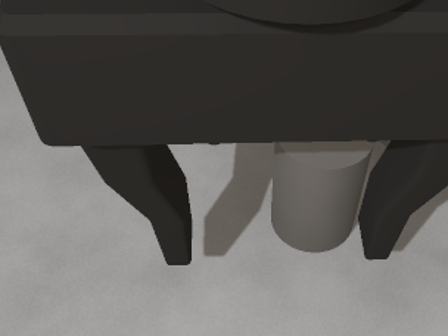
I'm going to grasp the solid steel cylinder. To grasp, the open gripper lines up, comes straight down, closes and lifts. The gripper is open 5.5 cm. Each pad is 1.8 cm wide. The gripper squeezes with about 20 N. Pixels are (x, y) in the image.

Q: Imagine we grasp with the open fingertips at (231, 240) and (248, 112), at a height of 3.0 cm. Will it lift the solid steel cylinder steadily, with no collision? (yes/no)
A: no
